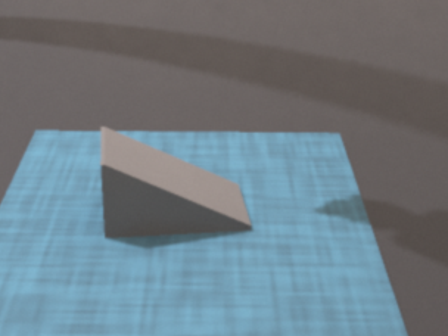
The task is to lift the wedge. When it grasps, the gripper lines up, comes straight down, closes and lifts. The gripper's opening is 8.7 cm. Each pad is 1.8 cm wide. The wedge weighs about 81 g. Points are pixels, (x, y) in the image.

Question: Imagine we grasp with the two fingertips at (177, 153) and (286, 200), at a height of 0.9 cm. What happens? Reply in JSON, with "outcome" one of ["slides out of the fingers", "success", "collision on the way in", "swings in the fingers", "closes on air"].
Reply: {"outcome": "slides out of the fingers"}
